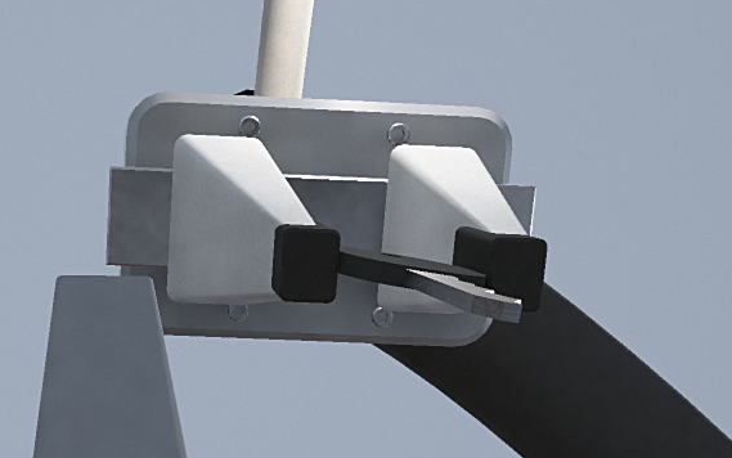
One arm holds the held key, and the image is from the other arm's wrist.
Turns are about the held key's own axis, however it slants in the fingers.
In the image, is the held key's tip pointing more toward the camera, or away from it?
toward
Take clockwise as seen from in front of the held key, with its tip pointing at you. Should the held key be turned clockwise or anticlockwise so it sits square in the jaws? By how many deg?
anticlockwise, 7 degrees
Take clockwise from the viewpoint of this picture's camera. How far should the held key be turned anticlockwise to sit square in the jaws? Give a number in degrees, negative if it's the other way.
7
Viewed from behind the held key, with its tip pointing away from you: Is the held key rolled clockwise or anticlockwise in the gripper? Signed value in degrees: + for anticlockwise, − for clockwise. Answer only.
7
